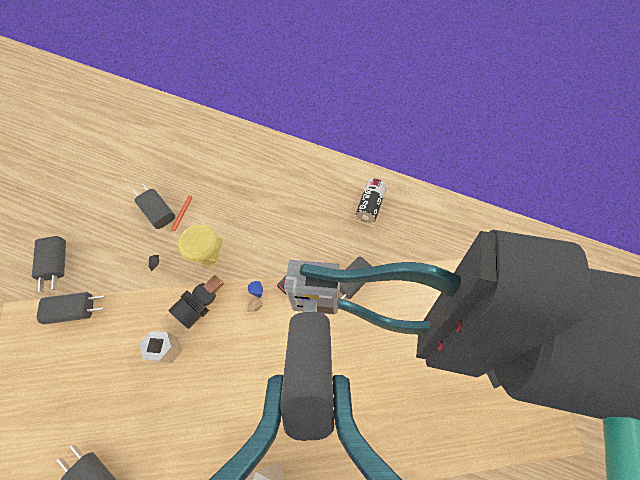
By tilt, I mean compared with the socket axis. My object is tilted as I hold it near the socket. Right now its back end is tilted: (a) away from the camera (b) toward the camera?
b
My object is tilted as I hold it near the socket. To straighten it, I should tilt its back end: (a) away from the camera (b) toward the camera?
a
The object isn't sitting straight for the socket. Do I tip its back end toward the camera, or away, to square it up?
Away
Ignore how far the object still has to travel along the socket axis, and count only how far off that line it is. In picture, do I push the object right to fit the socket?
No
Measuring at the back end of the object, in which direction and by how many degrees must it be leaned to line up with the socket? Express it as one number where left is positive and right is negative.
+4°
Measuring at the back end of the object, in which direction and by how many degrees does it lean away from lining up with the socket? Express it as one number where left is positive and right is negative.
-4°
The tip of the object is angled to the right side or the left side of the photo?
It is angled to the left side.
